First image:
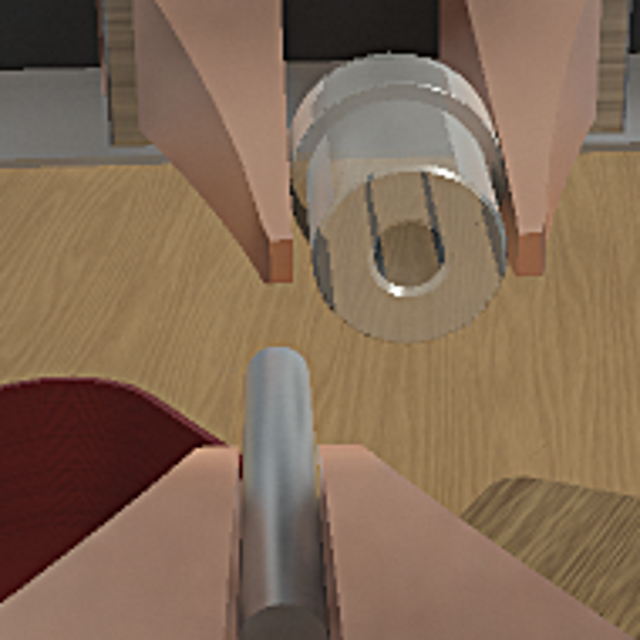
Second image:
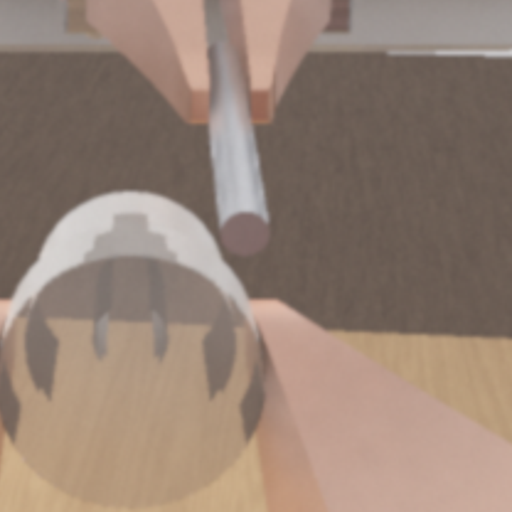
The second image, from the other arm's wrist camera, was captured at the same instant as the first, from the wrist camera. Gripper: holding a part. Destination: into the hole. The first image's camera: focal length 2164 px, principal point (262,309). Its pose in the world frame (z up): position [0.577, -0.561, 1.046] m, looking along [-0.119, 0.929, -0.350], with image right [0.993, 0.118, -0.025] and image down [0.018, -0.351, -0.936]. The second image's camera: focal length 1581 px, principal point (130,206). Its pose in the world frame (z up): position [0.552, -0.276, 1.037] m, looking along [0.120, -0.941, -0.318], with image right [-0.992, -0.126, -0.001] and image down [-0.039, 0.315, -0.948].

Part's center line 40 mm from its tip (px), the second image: (224,85)
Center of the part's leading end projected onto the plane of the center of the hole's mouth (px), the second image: (260,292)
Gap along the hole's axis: 19 mm
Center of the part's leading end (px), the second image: (245,233)
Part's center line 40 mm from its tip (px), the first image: (282,581)
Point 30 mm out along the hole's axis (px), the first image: (442,435)
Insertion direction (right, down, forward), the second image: [0.00, 0.25, -0.97]
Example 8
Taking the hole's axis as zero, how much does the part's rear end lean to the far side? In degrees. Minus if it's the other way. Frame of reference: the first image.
-11
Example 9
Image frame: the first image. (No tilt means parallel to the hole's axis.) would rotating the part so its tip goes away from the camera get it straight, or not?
no
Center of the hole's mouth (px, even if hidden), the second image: (130,281)
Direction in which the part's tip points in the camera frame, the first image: [0.00, -0.24, 0.97]
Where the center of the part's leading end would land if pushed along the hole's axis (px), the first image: (273,272)
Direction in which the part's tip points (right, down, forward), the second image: [-0.01, 0.42, -0.91]
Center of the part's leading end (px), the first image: (277,377)
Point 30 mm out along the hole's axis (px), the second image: (130,195)
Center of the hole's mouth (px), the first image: (410,258)
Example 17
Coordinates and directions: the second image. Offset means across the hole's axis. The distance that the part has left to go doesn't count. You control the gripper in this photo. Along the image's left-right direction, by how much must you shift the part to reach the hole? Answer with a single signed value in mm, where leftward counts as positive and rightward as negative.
+11 mm
